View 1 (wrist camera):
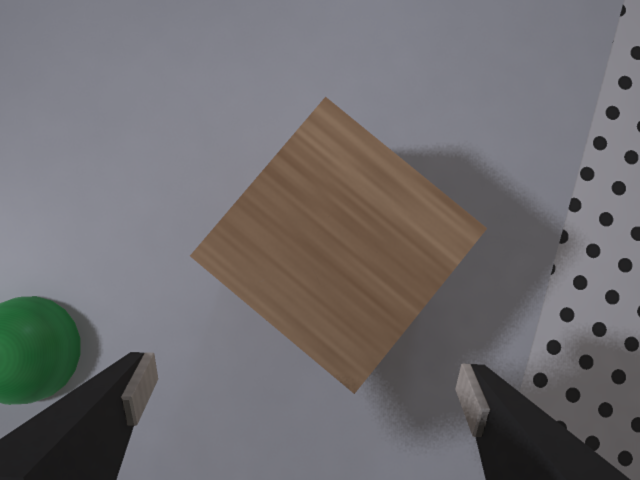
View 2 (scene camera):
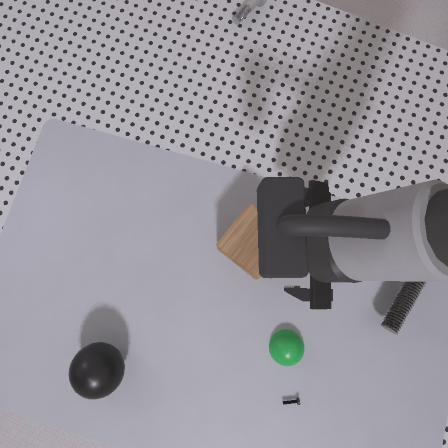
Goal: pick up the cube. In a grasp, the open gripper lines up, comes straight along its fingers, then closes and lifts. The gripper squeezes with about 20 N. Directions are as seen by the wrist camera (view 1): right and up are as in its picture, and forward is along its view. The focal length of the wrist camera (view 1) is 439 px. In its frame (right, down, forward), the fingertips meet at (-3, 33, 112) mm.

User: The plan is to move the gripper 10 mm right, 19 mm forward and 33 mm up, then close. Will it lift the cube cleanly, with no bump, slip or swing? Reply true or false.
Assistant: false

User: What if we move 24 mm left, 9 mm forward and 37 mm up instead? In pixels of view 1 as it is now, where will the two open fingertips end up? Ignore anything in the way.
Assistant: (80, 221) and (361, 232)

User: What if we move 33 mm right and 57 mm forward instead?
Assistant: (296, 322) and (495, 330)
